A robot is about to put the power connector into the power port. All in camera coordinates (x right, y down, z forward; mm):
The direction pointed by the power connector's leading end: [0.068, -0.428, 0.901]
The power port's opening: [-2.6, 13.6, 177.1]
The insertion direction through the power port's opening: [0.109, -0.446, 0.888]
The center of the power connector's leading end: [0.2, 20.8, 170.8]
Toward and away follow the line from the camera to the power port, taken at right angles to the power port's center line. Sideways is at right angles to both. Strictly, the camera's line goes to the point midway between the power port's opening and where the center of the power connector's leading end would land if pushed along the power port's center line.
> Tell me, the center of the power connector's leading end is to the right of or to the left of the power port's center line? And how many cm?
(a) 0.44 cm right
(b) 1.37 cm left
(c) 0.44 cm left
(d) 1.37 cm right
a

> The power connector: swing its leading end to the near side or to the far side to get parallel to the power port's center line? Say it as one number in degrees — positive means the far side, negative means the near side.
-2

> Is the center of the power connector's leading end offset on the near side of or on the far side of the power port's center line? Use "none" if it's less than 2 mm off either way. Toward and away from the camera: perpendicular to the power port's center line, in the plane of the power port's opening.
Far side

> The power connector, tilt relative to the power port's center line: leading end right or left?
Left
